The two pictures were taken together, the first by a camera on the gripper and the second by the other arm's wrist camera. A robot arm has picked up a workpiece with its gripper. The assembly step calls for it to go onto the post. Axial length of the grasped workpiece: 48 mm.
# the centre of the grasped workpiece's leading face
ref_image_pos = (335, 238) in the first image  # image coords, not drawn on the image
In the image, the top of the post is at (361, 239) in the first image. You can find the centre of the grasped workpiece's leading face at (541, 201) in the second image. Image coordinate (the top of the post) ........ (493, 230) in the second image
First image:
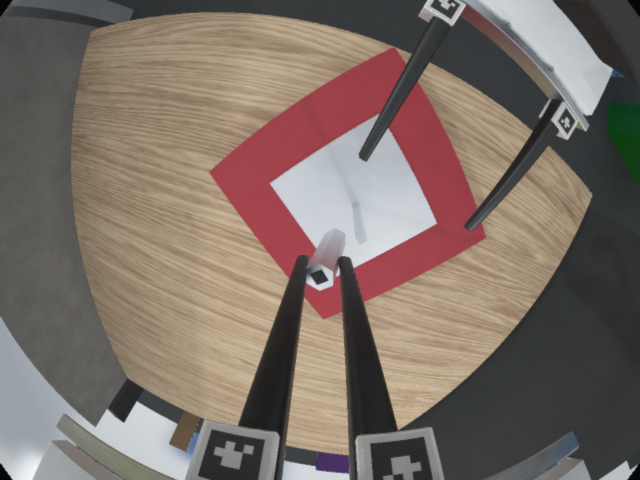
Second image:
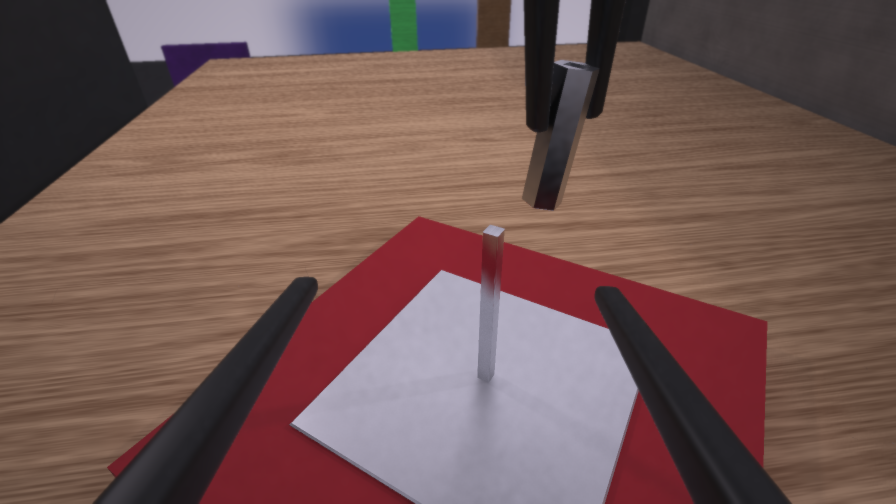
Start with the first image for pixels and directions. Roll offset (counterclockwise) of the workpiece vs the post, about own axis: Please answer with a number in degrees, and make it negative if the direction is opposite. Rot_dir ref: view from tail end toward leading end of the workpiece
-2
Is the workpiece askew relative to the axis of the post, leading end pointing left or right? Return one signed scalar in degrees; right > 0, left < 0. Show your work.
Leading end at (335, 238)
30 mm back along its center line: (326, 259)
If it were straight, that would be at (333, 262)
The difference has a component of 7.0 px left
At about 1.91 px/mm, that's 7.0 / 1.91 = 3.7 mm
Its tail end leans asin(3.7 / 30) = 7° that way, so its leading end points right
So: +7
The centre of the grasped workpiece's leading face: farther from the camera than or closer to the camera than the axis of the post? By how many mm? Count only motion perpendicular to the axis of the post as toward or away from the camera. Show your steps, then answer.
The first image: leading end at (335, 238), post at (361, 239)
The second image: leading end at (541, 201), post at (493, 230)
Let g be the gap along the axis, d the offset away from the first image's camera, and s the offset to the right in the first image
s ≈ -16.8 mm
In the first image it looks -2.8 mm out along the axis: 0.42 g + 0.9 d + 0.11 s = -2.8
In the second image it looks 11.4 mm out along the axis: 0.84 g + 0.43 d - 0.33 s = 11.4
Solving: g = 9.9 mm, d = -5.7 mm
So: closer, 5.7 mm
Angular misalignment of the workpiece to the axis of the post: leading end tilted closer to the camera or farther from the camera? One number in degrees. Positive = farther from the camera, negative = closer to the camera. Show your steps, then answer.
Leading end at (335, 238)
30 mm back along its center line: (326, 259)
If it were straight, that would be at (333, 262)
The difference has a component of 2.2 px closer to the camera
At about 1.67 px/mm, that's 2.2 / 1.67 = 1.3 mm
Its tail end leans asin(1.3 / 30) = 2° that way, so its leading end points farther from the camera
So: +2
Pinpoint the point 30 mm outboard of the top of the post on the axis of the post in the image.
(364, 261)
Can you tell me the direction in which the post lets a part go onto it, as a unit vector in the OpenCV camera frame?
[0.09, -0.42, 0.90]
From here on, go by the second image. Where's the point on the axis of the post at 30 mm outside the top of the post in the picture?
(497, 155)
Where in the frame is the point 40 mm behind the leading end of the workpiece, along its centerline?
(569, 91)
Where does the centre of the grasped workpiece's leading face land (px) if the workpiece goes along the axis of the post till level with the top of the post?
(538, 224)
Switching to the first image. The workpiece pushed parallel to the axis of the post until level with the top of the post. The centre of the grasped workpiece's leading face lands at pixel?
(336, 232)
